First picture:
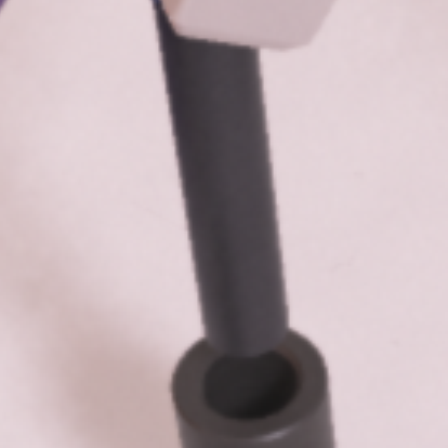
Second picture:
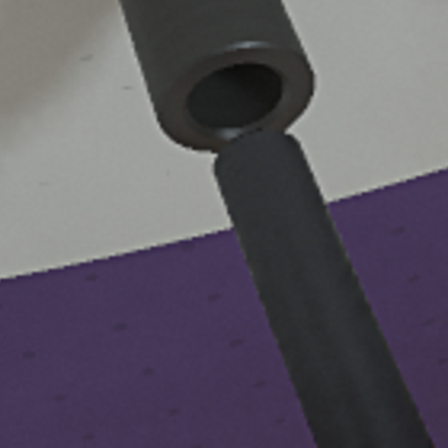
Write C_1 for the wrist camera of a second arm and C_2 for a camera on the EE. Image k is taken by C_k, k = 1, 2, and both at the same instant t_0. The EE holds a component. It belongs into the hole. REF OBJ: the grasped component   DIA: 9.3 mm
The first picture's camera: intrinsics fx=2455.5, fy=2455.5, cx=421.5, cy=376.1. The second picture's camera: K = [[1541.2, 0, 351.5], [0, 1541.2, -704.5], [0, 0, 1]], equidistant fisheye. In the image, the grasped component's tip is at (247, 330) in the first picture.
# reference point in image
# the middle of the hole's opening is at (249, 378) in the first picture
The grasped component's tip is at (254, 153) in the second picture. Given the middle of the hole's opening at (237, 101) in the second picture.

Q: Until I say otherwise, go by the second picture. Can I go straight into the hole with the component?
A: Yes. It's lined up and straight, so slide it straight in.
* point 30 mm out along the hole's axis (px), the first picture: (222, 187)
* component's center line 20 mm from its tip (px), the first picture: (229, 200)
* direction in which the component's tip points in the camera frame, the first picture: [0.03, 0.64, 0.77]
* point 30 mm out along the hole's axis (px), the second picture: (326, 320)
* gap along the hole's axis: 7.9 mm
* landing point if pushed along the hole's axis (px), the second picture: (234, 100)
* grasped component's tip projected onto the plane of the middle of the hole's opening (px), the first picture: (253, 377)
